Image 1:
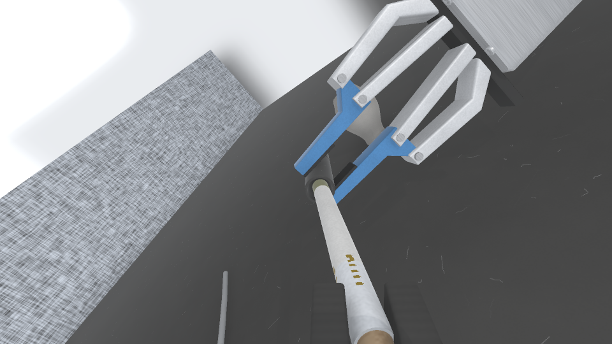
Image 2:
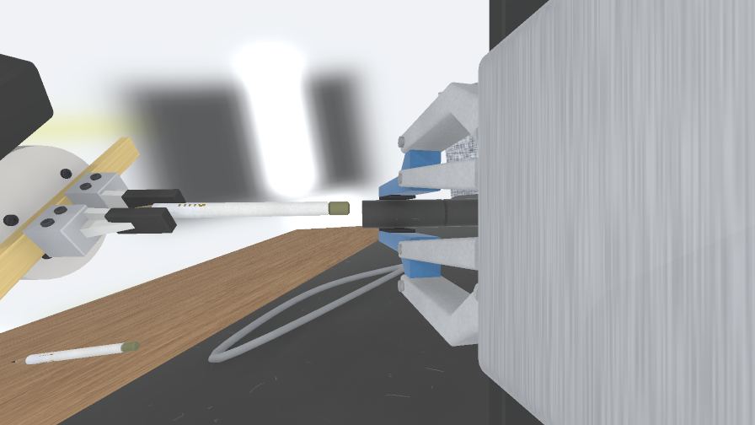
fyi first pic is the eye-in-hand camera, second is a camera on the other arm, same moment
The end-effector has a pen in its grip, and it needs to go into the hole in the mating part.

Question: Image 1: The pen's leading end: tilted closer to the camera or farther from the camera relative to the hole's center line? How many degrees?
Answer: farther, 4.1°

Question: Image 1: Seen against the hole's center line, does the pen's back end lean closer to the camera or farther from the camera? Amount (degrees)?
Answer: closer, 4.1°

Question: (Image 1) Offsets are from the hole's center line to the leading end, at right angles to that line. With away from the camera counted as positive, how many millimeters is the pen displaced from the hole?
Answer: -5 mm

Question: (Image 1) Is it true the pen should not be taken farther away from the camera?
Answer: No

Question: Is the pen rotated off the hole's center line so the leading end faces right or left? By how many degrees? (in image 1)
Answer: left, 4.5°

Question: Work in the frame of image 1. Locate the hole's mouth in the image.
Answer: (319, 190)

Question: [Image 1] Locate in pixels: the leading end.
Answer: (320, 186)

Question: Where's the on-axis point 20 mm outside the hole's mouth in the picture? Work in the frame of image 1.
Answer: (321, 206)

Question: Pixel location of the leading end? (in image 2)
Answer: (349, 208)

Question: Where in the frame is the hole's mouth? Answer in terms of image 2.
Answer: (362, 214)

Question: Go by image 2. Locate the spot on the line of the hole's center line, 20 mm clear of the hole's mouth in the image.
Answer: (325, 214)

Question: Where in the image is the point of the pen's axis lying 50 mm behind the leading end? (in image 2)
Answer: (252, 209)

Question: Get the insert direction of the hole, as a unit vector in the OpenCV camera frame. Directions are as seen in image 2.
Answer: [1.00, -0.02, 0.06]

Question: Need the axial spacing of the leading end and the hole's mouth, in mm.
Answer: 7 mm

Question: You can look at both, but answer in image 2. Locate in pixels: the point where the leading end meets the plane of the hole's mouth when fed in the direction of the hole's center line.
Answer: (362, 208)

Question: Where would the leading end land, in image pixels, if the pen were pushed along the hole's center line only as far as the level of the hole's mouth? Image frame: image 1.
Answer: (319, 181)

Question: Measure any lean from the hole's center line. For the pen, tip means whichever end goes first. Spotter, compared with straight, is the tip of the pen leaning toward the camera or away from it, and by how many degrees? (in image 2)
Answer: Away from the camera, 6.0°

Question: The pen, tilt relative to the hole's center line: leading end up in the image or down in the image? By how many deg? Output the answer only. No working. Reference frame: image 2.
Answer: 0.0°
